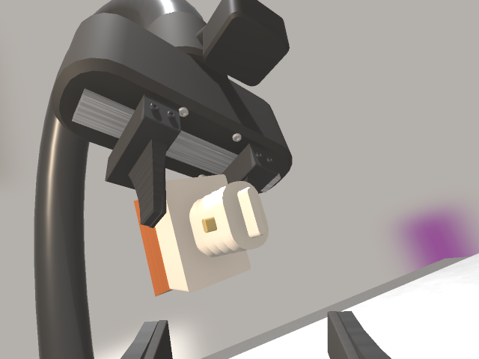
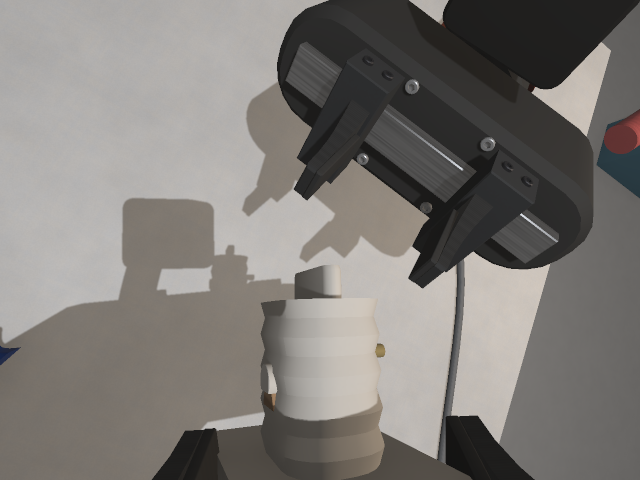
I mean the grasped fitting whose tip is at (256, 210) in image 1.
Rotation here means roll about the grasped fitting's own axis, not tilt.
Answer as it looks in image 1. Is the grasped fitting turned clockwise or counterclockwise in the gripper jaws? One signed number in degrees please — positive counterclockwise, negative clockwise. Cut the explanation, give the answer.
24

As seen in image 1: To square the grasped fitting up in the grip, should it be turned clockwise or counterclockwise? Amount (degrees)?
24 deg clockwise

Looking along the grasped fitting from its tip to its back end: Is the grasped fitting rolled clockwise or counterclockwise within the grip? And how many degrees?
24 deg counterclockwise
